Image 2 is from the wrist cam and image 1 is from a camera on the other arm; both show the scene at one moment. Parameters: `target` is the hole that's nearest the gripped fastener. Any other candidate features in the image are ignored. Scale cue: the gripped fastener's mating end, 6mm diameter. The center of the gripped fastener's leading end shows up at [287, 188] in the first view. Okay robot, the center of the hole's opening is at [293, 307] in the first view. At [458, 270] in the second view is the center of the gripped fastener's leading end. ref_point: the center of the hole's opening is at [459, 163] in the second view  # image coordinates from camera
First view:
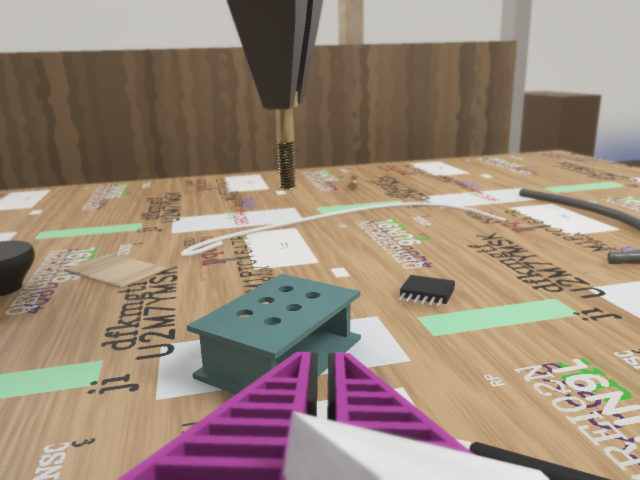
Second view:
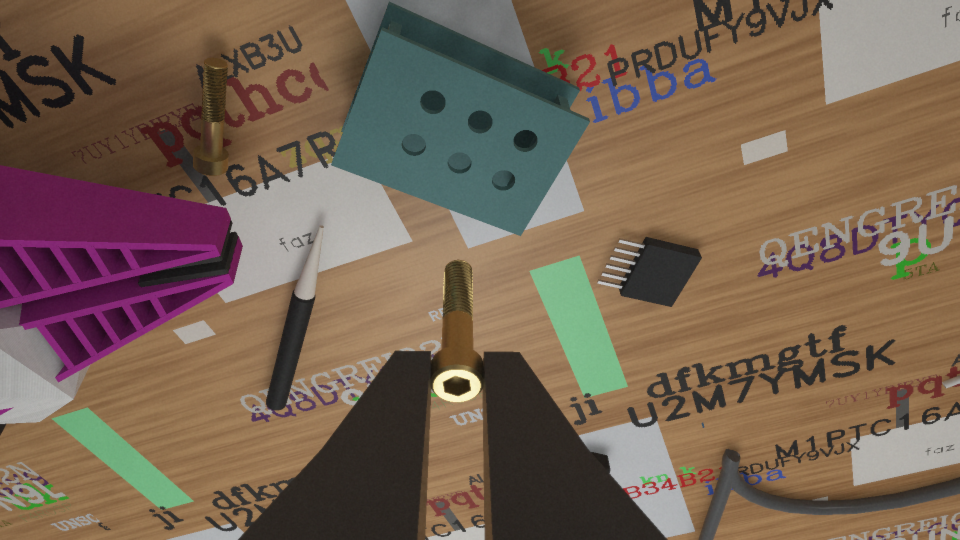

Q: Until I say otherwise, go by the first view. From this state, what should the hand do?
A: It's lined up and straight, so push it straight in.
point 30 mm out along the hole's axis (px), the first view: [289, 229]
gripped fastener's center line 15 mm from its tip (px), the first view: [285, 144]
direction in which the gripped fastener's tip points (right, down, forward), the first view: [0.03, 0.95, 0.31]
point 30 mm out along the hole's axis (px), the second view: [459, 229]
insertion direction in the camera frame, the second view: [-0.02, -0.62, 0.79]
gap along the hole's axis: 45 mm
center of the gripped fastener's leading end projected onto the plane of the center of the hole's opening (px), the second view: [459, 163]
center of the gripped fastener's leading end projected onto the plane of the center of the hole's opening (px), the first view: [293, 307]
